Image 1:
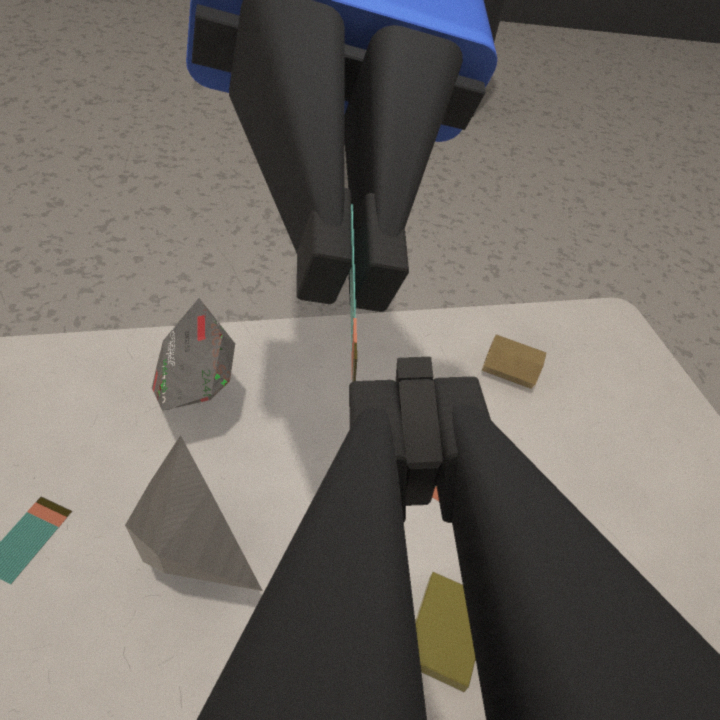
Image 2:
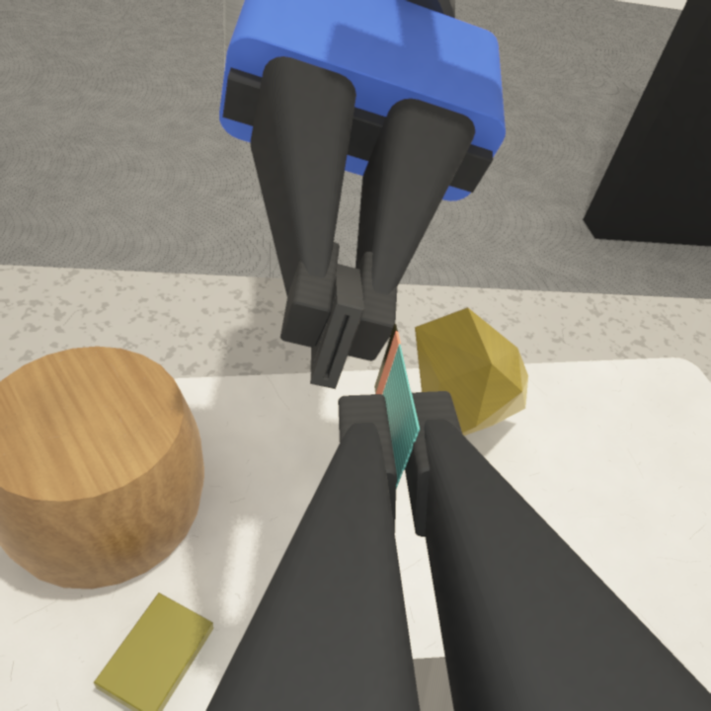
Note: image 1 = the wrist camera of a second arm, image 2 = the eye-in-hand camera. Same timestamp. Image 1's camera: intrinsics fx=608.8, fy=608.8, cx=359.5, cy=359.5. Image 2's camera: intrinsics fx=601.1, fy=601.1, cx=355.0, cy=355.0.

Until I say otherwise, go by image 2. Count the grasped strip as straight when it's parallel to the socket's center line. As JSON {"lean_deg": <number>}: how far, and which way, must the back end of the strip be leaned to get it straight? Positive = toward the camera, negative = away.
{"lean_deg": -2}
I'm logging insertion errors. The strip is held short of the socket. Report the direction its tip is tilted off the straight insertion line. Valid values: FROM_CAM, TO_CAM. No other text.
FROM_CAM
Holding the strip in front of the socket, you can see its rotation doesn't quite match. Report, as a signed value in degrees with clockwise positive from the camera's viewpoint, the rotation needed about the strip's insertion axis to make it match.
+3 degrees
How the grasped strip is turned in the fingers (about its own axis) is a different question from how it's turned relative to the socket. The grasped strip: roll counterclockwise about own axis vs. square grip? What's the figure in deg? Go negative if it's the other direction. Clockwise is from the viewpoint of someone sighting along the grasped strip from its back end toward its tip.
-15
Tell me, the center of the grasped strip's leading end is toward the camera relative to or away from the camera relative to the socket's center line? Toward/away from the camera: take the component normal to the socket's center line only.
away
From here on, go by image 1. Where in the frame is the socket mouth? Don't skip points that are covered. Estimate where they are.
(410,384)
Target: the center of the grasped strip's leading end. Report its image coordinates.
(354,379)
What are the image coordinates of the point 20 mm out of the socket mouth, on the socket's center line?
(403,311)
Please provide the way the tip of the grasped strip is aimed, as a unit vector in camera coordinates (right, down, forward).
[0.03, 0.88, -0.47]
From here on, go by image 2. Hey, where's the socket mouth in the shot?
(336,348)
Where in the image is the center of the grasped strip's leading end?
(384,356)
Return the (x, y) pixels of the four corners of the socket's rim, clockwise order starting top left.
(345,315), (349,316), (327,379), (324,378)
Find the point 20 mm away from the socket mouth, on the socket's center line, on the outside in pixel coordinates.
(338,395)
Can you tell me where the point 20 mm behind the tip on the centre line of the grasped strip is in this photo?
(392,401)
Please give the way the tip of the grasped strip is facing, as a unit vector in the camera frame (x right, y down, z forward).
[-0.05, -0.52, 0.86]
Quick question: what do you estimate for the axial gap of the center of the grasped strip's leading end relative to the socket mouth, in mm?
1 mm
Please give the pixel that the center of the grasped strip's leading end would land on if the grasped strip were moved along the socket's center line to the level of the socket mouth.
(384,353)
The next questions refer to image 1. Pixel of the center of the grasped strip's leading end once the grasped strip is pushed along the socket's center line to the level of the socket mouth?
(354,383)
